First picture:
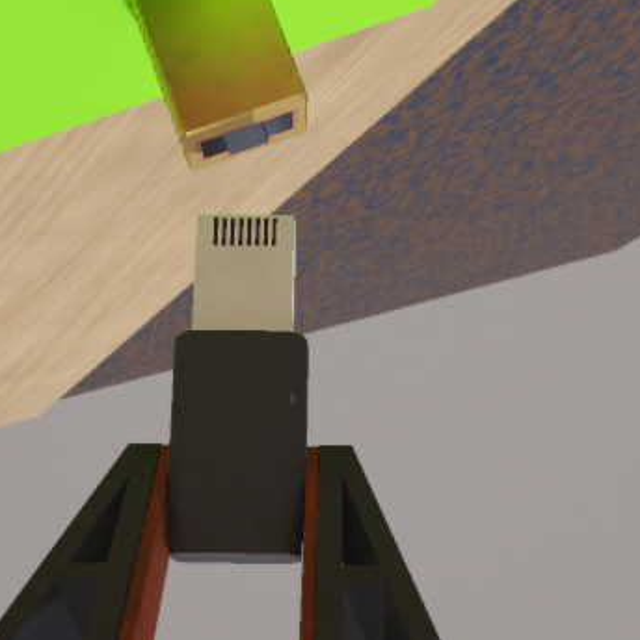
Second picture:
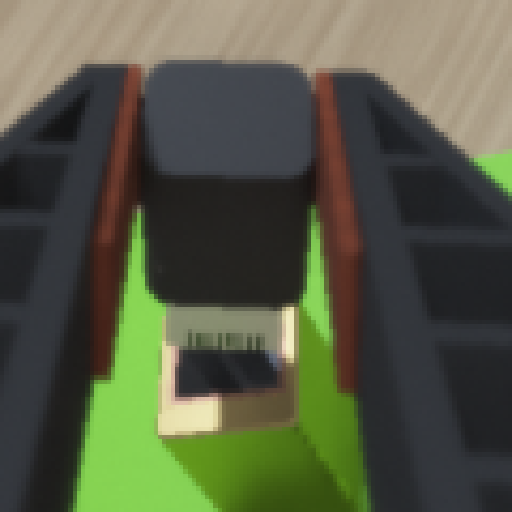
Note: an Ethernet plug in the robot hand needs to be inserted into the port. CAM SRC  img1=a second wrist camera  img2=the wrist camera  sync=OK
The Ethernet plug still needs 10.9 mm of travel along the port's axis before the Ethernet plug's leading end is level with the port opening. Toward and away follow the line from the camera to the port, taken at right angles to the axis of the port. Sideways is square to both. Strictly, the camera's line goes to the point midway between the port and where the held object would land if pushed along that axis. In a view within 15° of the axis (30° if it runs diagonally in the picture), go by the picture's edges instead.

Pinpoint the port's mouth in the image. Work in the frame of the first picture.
(247, 135)

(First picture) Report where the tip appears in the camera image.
(247, 222)

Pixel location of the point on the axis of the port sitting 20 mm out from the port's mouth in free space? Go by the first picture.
(302, 282)

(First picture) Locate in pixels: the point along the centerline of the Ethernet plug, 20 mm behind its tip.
(241, 383)

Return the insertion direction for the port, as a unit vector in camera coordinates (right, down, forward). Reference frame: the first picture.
[-0.35, -0.91, 0.22]

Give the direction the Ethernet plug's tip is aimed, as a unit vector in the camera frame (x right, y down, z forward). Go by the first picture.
[0.01, -0.94, 0.33]

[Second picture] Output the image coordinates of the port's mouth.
(227, 364)

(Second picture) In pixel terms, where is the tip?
(224, 319)

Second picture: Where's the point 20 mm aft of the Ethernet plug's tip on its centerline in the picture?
(226, 227)

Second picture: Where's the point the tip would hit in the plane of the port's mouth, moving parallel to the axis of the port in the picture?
(260, 370)

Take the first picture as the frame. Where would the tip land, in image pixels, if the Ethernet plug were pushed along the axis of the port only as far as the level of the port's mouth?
(217, 142)

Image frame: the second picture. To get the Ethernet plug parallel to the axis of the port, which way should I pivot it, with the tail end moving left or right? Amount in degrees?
14.6° left

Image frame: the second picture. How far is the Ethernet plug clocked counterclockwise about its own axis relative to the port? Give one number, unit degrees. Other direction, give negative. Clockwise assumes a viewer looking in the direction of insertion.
0.0

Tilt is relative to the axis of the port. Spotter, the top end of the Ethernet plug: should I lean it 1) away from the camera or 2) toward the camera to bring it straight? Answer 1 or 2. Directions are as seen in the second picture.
1

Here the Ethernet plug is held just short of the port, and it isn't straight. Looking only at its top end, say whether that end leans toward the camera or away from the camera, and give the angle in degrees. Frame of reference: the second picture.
Toward the camera, 16.2°

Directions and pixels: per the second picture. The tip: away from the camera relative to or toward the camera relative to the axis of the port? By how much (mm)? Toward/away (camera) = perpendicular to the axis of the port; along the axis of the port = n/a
3 mm toward

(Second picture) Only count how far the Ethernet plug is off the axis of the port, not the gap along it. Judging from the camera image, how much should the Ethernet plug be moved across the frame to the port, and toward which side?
3 mm toward the left

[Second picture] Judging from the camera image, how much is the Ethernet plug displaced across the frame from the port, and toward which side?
3 mm toward the right
